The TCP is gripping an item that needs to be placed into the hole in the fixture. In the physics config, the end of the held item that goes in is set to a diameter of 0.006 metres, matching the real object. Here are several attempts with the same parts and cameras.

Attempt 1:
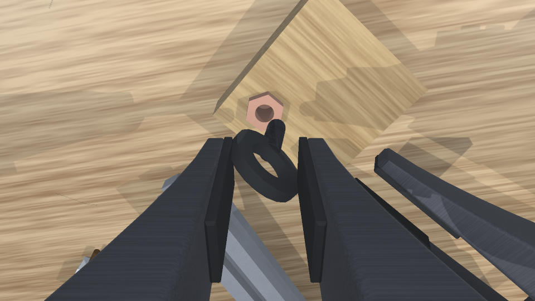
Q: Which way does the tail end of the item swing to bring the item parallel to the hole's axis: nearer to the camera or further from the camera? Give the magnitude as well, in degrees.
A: 2 degrees further
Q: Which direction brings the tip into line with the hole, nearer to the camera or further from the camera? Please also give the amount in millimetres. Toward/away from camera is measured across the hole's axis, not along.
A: 0.1 mm nearer
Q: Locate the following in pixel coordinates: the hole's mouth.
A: [264, 113]

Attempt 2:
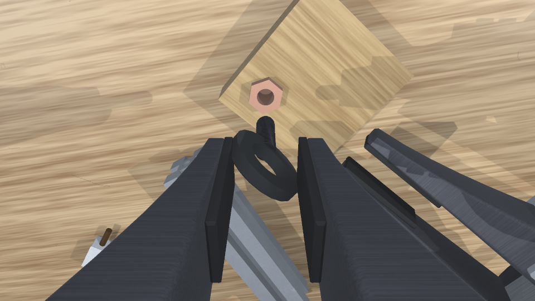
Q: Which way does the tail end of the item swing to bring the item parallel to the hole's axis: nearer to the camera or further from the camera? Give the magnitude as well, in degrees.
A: 0 degrees
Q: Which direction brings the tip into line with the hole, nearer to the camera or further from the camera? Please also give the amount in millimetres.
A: 0.0 mm
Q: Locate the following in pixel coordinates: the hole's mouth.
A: [265, 97]
